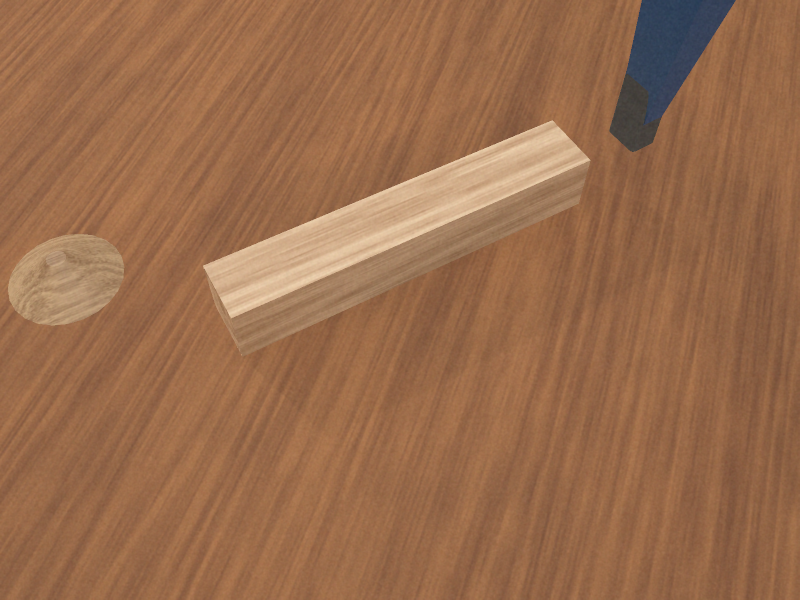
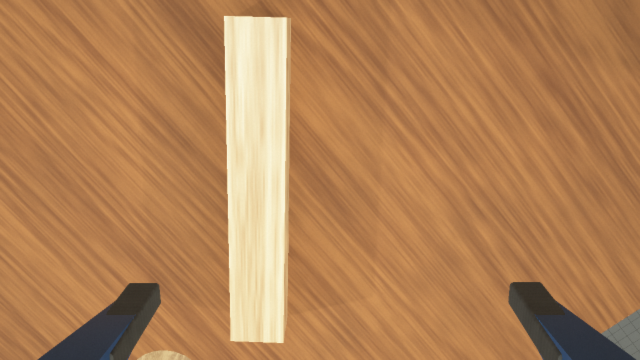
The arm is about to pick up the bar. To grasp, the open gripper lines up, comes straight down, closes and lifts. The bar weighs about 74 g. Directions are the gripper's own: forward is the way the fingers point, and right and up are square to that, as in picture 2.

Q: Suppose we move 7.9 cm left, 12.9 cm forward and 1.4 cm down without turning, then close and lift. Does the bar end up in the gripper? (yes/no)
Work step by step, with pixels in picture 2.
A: Open fingertips: [86, 199] and [274, 198]
Their height above the table: 1.0 cm
Way in: a finger hits the bar at [284, 215].
Answer: no
